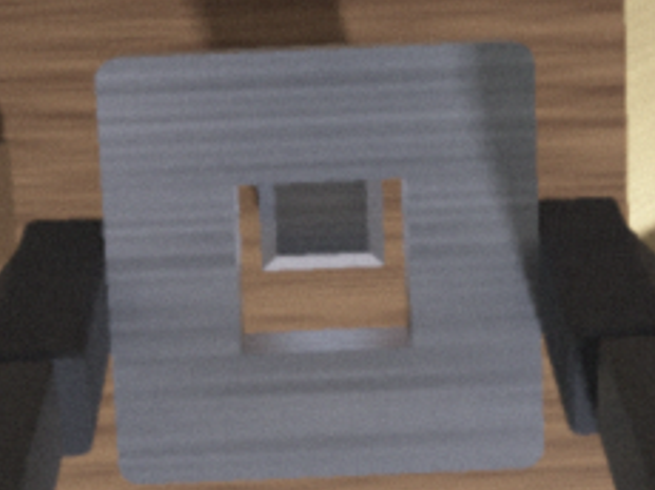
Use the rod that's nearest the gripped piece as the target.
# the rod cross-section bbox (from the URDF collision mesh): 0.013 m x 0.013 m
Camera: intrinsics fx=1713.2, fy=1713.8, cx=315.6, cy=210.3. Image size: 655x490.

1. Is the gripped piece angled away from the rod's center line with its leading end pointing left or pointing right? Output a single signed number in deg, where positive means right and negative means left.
0
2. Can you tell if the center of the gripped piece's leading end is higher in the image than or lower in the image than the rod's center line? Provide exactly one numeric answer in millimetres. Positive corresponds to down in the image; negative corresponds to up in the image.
1
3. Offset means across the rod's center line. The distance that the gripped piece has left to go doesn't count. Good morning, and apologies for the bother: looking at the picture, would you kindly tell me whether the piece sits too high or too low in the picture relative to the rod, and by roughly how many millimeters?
Too low, by 1 mm
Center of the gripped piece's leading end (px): (322, 250)
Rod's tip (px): (321, 209)
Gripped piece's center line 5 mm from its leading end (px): (322, 259)
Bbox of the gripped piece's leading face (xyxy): [106, 36, 531, 456]
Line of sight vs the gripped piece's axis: 10 degrees
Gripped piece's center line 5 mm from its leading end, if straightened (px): (322, 259)
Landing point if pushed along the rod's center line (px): (320, 217)
